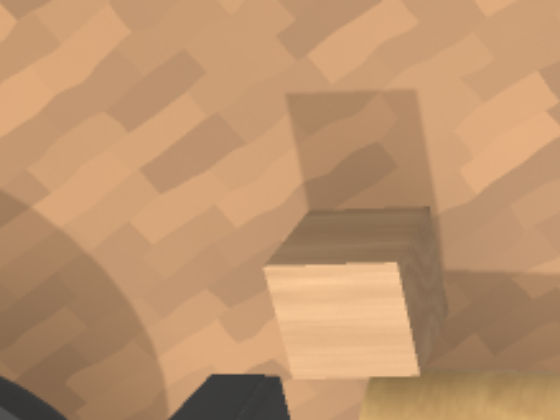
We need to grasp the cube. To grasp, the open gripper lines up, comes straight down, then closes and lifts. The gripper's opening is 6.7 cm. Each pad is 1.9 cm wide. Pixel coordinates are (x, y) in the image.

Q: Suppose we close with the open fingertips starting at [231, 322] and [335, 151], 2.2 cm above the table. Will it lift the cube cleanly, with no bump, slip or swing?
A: No.
